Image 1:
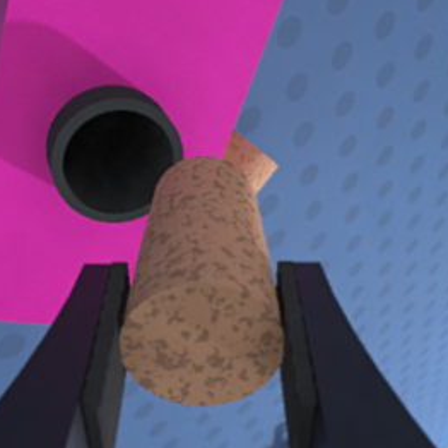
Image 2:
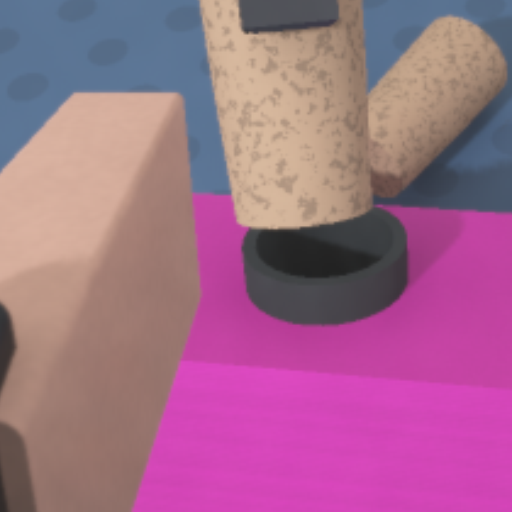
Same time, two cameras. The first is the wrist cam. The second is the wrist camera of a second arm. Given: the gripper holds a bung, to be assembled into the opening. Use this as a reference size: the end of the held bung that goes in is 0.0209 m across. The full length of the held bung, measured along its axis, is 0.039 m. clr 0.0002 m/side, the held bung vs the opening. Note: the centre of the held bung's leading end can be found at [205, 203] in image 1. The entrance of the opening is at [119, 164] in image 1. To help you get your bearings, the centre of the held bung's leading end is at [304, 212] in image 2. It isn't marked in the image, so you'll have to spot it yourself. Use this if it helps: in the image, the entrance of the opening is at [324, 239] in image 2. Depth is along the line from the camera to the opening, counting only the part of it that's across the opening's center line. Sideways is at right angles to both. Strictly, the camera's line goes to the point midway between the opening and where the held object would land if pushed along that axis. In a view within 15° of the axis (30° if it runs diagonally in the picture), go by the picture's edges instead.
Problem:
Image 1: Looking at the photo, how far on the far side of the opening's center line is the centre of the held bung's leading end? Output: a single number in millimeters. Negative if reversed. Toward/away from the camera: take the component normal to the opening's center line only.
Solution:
8.7
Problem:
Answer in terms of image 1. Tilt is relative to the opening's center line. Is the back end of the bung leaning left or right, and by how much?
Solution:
Left, 17.0°
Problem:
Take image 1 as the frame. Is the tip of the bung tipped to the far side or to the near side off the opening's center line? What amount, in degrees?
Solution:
far side, 7.8°
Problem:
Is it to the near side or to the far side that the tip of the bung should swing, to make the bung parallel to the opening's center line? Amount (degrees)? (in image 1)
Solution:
near side, 7.8°
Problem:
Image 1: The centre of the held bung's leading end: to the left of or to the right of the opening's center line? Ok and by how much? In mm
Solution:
right, 10.1 mm
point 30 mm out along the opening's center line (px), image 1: [161, 247]
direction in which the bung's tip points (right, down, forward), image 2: [0.09, 0.98, 0.19]
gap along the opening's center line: 12.6 mm
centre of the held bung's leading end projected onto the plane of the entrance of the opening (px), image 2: [310, 288]
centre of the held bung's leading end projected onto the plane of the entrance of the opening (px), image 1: [185, 173]
